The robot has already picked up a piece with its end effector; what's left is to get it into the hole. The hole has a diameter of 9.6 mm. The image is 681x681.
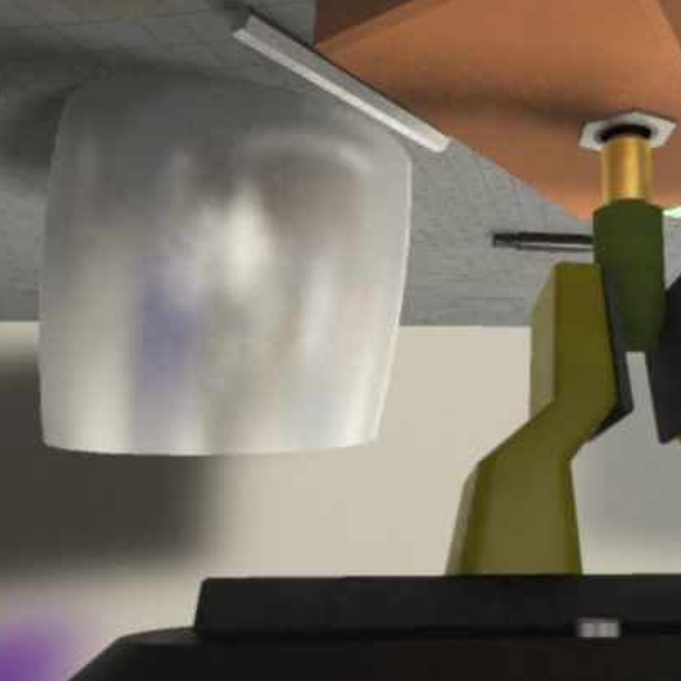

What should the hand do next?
It's lined up and straight, so push it straight in.
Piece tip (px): [625, 140]
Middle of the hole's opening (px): [625, 135]
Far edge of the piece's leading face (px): [625, 147]
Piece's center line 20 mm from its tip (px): [627, 244]
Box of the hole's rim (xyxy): [599, 123, 652, 145]
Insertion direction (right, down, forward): [0.03, -0.98, 0.17]
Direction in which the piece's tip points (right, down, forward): [0.03, -0.98, 0.17]
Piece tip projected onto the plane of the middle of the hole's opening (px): [625, 135]
